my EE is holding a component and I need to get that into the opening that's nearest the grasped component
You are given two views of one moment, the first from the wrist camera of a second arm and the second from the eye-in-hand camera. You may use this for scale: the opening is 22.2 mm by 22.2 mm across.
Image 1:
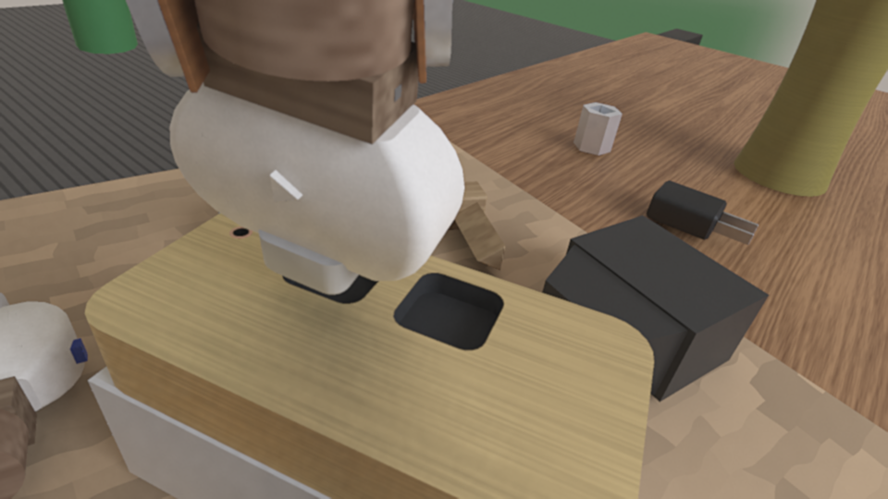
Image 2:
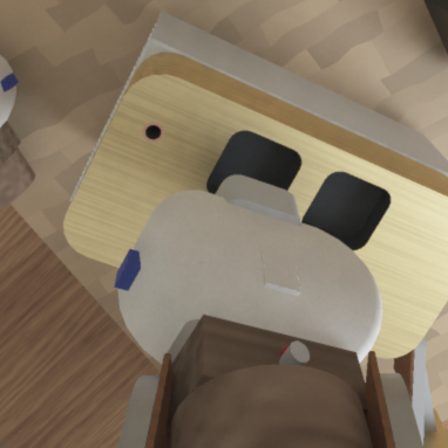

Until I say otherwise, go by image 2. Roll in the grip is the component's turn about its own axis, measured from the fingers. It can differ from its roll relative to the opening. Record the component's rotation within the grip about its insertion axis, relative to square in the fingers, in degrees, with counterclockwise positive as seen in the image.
-28°

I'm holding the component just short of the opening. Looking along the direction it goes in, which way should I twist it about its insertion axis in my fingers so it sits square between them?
Counterclockwise

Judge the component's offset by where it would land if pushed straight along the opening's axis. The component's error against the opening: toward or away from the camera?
Away

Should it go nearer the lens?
Yes

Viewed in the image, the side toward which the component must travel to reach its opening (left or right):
Right

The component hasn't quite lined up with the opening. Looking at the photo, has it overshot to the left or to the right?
It has overshot to the left.

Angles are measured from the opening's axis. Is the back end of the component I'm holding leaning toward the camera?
No.

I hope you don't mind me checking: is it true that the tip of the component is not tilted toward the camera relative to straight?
No

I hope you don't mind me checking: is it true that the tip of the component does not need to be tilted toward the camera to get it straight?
Yes
